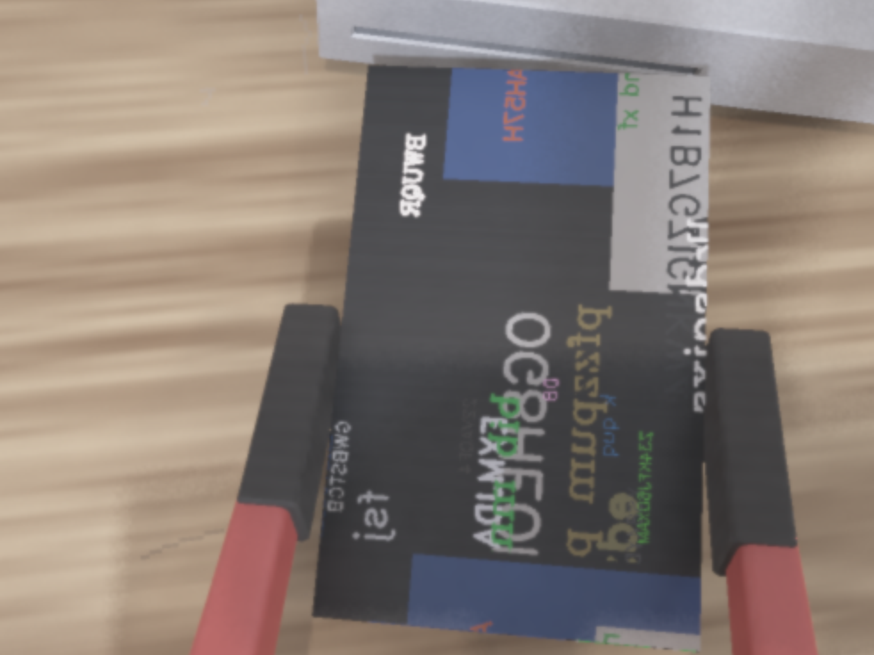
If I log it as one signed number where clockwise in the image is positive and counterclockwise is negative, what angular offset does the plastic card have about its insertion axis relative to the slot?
-10.1°

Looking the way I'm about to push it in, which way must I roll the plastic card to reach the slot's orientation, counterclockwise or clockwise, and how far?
Clockwise, 10.1°.

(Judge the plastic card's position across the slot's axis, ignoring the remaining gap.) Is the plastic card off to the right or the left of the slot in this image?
The right

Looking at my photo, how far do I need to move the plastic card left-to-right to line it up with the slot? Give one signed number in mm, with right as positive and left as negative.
-2 mm

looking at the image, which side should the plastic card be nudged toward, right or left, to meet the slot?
left
